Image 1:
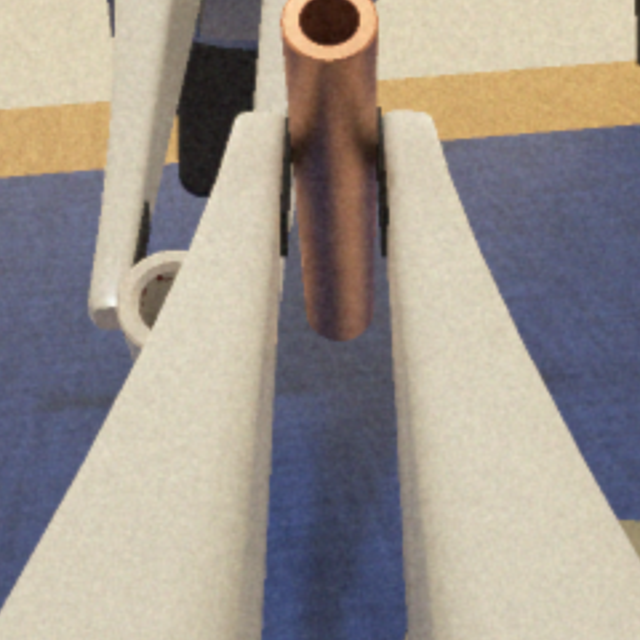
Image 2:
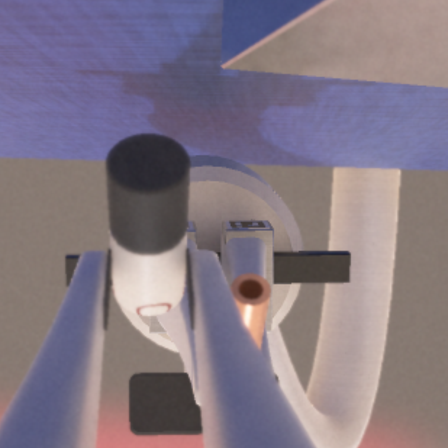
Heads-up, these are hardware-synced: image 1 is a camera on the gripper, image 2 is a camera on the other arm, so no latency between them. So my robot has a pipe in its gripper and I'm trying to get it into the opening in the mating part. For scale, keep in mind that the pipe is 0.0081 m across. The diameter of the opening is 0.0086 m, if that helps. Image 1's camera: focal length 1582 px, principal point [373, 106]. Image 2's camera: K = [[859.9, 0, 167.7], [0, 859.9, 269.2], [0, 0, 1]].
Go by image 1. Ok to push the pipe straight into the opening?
Not yet. Move the pipe 19.6 mm left and 6.9 mm away from the camera. Then push it straight in.

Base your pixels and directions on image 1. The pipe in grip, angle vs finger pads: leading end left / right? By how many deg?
Right, 1°
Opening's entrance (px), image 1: [172, 300]
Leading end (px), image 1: [340, 308]
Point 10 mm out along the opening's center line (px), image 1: [163, 268]
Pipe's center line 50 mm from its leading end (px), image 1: [332, 104]
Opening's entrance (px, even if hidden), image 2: [148, 287]
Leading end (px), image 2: [250, 289]
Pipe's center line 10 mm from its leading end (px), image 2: [246, 317]
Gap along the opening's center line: 5.6 mm
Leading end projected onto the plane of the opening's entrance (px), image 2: [253, 272]
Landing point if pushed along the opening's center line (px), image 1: [340, 325]
